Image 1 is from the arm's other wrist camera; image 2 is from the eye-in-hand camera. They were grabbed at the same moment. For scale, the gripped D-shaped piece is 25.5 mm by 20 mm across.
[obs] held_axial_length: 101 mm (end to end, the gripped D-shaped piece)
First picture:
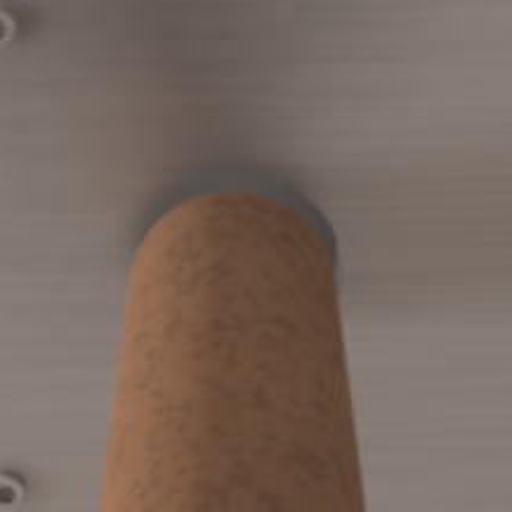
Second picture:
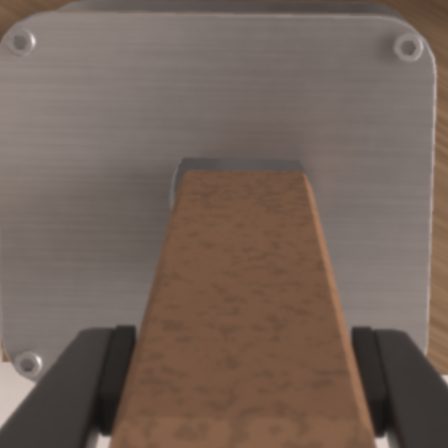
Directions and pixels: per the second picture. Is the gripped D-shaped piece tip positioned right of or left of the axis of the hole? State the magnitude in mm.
right, 1.1 mm
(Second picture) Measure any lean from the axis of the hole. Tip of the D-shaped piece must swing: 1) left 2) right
2
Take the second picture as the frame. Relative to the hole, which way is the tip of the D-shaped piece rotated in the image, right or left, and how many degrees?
Left, 3 degrees
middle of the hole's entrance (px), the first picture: (238, 274)
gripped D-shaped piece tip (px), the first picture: (232, 290)
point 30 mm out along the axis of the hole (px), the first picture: (255, 389)
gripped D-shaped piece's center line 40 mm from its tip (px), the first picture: (232, 461)
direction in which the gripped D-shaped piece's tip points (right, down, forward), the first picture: [0.05, -0.18, 0.98]
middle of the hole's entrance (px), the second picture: (240, 199)
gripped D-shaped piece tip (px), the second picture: (244, 209)
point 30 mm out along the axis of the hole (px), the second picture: (228, 246)
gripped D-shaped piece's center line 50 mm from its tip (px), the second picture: (244, 303)
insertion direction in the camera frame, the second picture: [0.05, -0.14, 0.99]
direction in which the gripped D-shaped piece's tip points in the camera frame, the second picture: [-0.01, -0.14, 0.99]
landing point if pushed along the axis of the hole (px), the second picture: (246, 202)
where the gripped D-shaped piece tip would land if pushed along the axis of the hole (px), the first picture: (229, 271)
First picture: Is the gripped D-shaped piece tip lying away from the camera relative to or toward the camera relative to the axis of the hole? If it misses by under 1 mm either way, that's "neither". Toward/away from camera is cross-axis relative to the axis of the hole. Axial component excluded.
neither
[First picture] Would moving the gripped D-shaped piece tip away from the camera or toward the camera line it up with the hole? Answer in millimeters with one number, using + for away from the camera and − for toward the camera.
0.6
